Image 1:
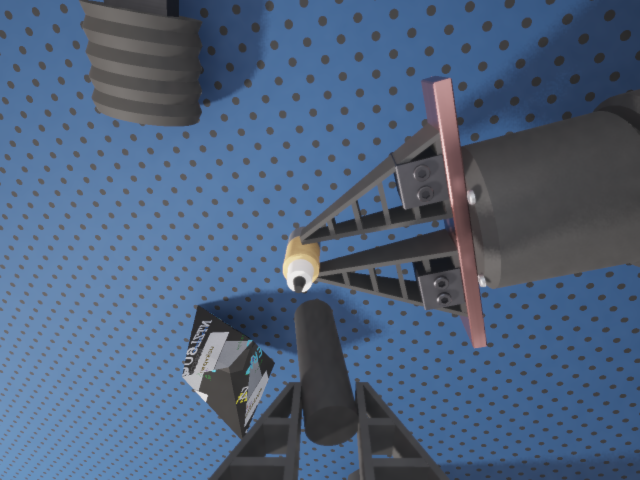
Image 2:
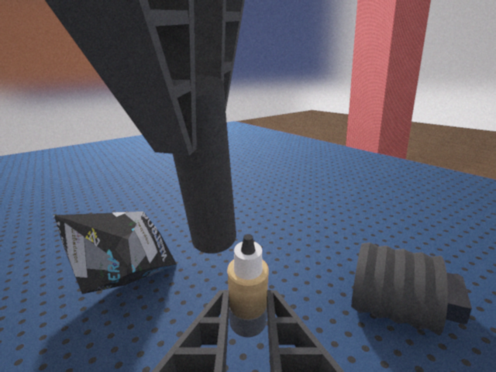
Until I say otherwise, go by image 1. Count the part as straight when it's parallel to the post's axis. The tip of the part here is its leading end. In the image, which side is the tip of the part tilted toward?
Left
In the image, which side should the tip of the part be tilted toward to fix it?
Right
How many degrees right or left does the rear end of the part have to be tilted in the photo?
8° left.
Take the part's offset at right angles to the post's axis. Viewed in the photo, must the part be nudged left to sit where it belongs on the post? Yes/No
Yes
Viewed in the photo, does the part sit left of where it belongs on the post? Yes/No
No
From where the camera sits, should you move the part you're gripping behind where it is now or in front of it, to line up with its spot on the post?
In front
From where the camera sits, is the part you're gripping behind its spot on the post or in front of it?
Behind
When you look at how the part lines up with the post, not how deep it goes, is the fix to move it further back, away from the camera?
No
